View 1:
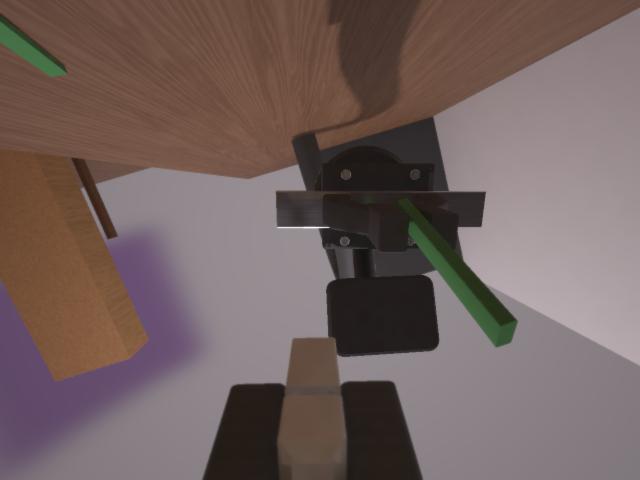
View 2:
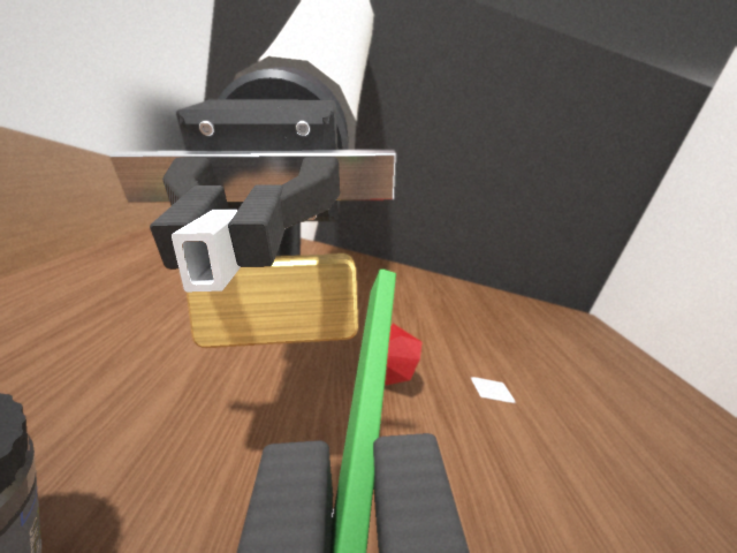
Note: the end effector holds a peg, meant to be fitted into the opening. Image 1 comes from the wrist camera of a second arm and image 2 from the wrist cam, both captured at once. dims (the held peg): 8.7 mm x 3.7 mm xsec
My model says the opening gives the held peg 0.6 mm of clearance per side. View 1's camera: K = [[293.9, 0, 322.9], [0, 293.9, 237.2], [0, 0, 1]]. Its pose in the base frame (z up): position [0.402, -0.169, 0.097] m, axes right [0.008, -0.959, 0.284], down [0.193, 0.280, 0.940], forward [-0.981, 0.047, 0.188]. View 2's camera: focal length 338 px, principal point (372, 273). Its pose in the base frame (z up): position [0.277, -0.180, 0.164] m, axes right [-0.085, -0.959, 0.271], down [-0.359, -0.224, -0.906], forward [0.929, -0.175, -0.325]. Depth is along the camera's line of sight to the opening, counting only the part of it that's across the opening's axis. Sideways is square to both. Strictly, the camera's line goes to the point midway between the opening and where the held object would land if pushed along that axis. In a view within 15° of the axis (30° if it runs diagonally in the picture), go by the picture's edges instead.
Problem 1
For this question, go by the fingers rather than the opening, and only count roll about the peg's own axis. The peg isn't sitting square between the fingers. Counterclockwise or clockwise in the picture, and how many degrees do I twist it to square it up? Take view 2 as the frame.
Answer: Counterclockwise, 14.2°
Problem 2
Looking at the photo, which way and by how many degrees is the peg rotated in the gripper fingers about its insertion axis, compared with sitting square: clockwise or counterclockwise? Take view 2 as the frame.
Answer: clockwise, 14.2°
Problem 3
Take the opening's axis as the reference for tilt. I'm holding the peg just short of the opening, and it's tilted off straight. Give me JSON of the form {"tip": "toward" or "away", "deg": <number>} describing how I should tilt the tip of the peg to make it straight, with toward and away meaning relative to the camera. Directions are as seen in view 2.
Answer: {"tip": "away", "deg": 26.2}
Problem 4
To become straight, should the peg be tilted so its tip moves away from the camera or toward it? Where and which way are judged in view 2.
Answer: It should be tilted so its tip moves away from the camera.
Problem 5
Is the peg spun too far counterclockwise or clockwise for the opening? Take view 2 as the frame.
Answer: Clockwise
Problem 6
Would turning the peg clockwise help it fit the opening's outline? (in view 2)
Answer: No.
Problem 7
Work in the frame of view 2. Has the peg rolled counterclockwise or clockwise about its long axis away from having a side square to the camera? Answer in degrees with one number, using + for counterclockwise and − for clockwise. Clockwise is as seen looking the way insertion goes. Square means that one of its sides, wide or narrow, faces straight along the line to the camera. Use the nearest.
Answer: -11.3
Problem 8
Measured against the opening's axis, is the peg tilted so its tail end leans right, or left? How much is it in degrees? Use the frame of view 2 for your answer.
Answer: left, 0.7°
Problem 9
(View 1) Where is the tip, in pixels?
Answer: (506, 334)
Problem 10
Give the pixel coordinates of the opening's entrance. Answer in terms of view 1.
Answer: (314, 367)
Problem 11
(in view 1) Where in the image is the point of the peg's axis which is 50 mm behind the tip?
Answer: (403, 210)
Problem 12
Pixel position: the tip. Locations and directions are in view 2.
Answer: (382, 283)
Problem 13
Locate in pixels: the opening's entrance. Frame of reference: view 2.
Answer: (198, 263)
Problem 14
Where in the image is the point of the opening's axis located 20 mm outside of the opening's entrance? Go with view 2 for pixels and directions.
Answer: (148, 307)
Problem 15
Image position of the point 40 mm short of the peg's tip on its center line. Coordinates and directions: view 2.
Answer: (354, 489)
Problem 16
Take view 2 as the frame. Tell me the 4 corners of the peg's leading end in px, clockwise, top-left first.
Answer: (380, 268), (396, 273), (385, 297), (369, 292)
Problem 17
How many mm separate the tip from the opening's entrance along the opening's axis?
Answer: 2 mm
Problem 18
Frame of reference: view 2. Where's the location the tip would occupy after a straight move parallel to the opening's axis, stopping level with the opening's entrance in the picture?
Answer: (381, 279)
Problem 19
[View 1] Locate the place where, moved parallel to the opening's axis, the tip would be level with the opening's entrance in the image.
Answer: (513, 340)
